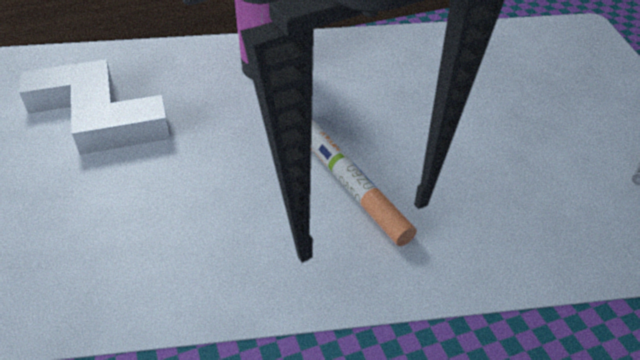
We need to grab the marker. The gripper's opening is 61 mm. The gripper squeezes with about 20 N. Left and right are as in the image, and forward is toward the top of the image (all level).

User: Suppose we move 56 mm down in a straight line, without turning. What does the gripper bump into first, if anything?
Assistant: Nothing
